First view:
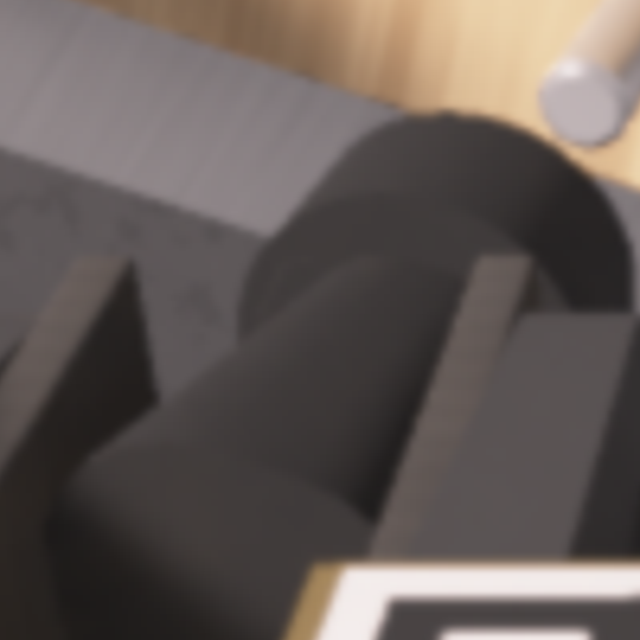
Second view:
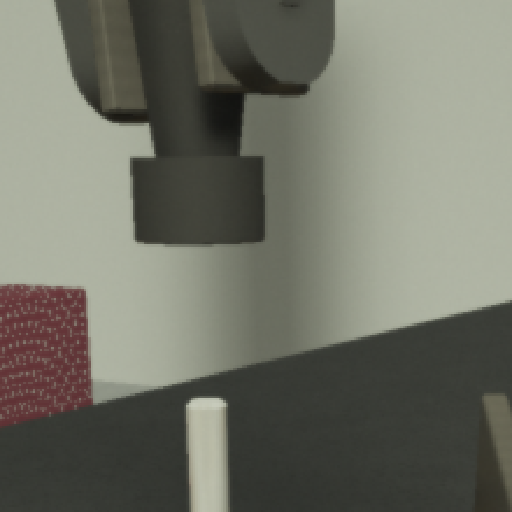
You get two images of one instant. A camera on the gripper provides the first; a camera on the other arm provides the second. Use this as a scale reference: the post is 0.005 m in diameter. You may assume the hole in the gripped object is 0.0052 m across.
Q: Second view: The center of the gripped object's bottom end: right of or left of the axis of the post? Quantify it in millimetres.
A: 0.1 mm left
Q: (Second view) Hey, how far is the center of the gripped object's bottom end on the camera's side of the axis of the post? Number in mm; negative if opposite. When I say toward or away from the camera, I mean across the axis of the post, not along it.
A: 0.0
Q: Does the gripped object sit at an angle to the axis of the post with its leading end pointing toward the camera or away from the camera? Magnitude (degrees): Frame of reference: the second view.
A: 0°
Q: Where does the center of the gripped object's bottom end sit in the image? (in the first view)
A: (475, 264)
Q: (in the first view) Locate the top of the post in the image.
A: (582, 109)
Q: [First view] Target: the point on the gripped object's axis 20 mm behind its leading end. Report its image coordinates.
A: (332, 471)
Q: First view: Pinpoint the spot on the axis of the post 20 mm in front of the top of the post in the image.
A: (469, 271)
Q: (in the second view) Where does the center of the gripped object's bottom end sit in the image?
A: (200, 241)
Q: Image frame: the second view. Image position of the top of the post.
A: (206, 400)
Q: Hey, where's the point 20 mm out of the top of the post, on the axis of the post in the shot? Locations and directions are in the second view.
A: (200, 234)
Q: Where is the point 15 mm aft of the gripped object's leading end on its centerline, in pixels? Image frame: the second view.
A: (195, 109)
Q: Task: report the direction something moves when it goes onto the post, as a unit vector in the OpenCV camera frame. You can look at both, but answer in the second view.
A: [0.00, 0.96, 0.27]
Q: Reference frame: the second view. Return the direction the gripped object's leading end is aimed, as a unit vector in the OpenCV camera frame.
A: [0.00, 0.96, 0.27]
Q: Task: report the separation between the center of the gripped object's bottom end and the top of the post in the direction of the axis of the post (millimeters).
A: 19.3
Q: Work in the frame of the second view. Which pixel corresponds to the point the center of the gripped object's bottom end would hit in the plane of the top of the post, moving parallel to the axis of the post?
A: (205, 400)
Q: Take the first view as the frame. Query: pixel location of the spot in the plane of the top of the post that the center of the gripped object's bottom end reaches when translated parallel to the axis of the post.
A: (583, 108)
